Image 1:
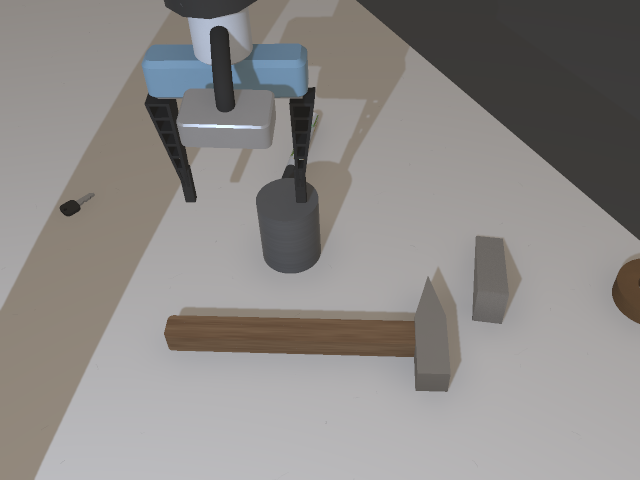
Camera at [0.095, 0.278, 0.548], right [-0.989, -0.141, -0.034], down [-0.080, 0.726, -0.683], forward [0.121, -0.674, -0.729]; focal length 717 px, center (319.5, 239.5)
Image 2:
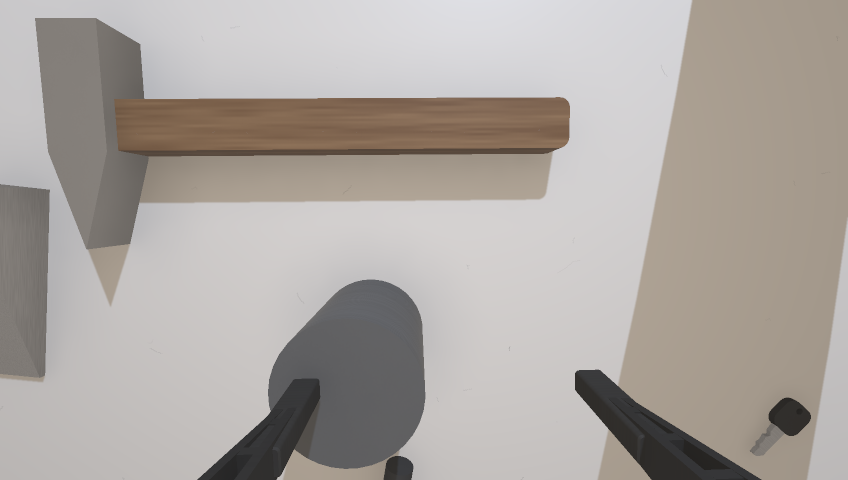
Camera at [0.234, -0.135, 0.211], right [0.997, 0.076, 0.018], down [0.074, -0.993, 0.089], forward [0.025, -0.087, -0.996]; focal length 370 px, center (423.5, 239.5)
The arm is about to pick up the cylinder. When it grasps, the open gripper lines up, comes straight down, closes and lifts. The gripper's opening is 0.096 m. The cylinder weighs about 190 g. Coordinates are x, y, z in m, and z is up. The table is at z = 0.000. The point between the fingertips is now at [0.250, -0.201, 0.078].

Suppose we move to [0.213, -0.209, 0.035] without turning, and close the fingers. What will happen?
It's held firmly, and lifts cleanly.
